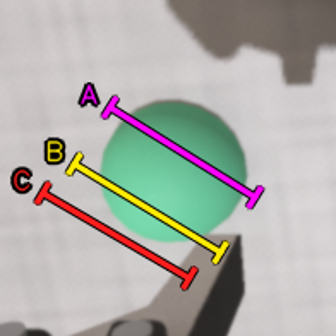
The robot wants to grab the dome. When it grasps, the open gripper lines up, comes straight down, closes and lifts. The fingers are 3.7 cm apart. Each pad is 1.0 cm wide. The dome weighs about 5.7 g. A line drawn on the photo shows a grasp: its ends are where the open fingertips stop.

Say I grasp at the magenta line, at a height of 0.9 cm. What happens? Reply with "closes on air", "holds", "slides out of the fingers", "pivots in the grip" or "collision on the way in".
slides out of the fingers
